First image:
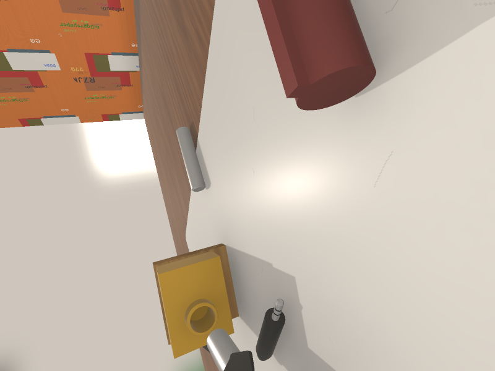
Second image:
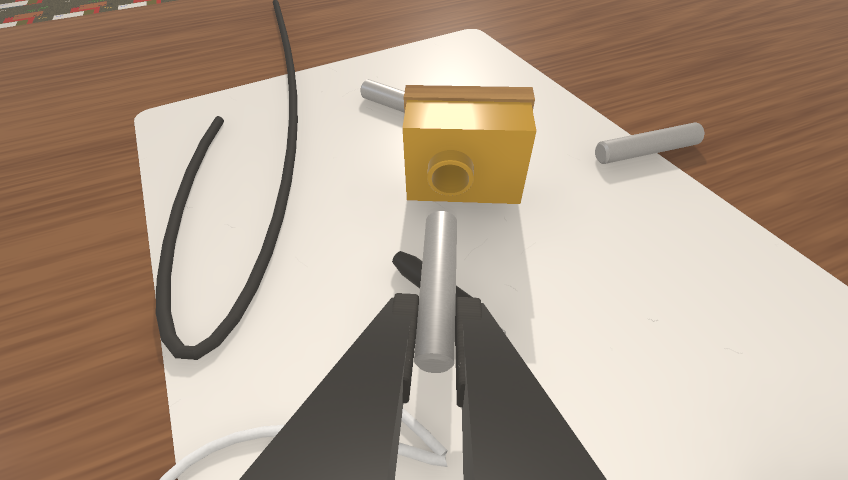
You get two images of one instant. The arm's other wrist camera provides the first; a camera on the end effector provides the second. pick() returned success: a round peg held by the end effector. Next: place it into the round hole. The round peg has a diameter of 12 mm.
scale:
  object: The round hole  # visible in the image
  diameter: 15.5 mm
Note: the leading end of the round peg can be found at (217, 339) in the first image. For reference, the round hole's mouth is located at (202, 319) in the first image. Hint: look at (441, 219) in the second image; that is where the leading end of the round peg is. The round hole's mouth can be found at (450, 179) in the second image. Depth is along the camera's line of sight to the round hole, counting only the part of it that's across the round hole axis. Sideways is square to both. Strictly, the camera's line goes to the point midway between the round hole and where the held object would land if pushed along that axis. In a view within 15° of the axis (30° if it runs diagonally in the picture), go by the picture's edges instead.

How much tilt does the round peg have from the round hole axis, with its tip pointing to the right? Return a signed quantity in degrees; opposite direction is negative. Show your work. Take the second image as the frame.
Tip at (441, 219)
50 mm back along its center line: (435, 337)
If it were straight, that would be at (435, 336)
The difference has a component of 0.5 px to the left
At about 3.24 px/mm, that's 0.5 / 3.24 = 0.2 mm
Its tail end leans asin(0.2 / 50) = 0° that way
Answer: 0

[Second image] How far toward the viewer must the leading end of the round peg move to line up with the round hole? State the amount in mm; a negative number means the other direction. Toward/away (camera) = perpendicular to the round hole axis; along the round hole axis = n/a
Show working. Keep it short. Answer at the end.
The second image: tip at (441, 219), round hole at (450, 179)
The first image: tip at (217, 339), round hole at (202, 319)
Let g be the gap along the axis, d the offset away from the second image's camera, and s the offset to the right in the second image
s ≈ -2.8 mm
In the second image it looks 15.4 mm out along the axis: 0.66 g + 0.75 d + 0.01 s = 15.4
In the first image it looks 1.2 mm across the axis (right is positive): 0.95 d + 0.3 s = 1.2
Solving: g = 20.9 mm, d = 2.1 mm
Answer: 2.1
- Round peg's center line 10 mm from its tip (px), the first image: (222, 349)
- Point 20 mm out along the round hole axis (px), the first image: (211, 334)
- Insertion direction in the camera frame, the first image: [-0.39, 0.06, 0.92]
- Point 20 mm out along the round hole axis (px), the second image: (449, 214)
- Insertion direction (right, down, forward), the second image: [0.07, -0.75, 0.65]
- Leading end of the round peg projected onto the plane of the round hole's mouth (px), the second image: (443, 183)
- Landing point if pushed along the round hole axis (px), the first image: (207, 322)
